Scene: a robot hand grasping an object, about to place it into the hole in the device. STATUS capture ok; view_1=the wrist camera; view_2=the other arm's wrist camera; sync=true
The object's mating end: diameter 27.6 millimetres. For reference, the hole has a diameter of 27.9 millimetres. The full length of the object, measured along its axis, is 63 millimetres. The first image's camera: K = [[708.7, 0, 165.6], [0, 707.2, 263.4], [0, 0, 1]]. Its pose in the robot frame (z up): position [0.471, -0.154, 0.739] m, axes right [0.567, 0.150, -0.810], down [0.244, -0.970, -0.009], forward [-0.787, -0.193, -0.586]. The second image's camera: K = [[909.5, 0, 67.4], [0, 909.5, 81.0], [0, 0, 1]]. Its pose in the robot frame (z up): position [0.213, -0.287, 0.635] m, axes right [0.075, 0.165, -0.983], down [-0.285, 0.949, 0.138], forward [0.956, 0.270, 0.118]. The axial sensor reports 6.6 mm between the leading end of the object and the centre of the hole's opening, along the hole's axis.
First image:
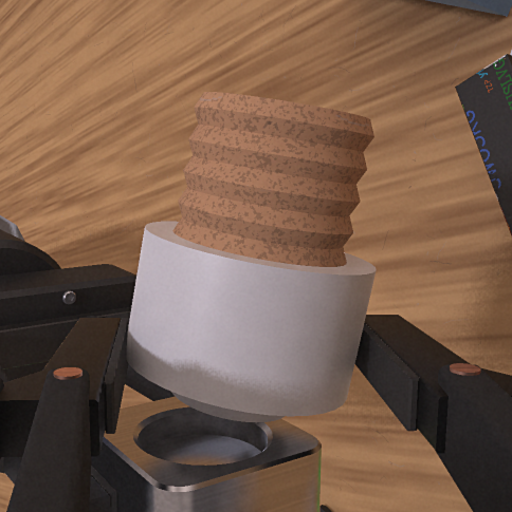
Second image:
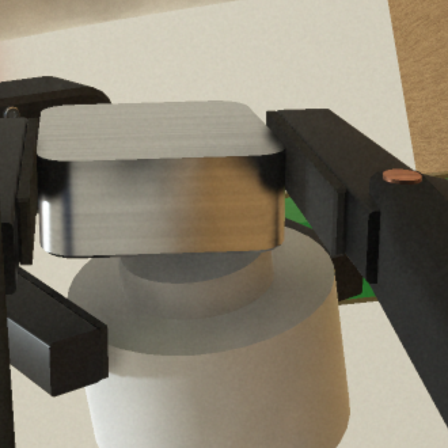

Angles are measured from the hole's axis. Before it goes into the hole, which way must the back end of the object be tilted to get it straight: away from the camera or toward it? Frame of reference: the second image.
The back end must be tilted 6° toward the camera.

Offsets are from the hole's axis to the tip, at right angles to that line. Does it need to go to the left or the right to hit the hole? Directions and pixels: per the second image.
left

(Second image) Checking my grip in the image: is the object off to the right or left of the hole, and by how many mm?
Right, 7.4 mm

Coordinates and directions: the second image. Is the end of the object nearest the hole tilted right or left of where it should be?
left

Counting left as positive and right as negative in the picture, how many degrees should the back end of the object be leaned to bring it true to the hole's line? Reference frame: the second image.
8°
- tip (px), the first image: [229, 396]
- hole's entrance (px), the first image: [202, 433]
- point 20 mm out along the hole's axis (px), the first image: [202, 343]
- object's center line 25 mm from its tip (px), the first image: [250, 286]
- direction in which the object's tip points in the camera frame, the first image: [-0.17, 0.97, 0.19]
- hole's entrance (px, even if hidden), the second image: [150, 211]
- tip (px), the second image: [192, 246]
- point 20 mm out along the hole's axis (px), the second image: [152, 315]
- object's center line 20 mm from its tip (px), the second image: [207, 342]
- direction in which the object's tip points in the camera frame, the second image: [-0.18, -0.95, -0.27]
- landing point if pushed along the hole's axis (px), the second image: [192, 211]
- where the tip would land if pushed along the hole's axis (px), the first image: [229, 424]

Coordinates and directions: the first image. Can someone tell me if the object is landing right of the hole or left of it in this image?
It's landing right of it.

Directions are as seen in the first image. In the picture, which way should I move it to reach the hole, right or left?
left
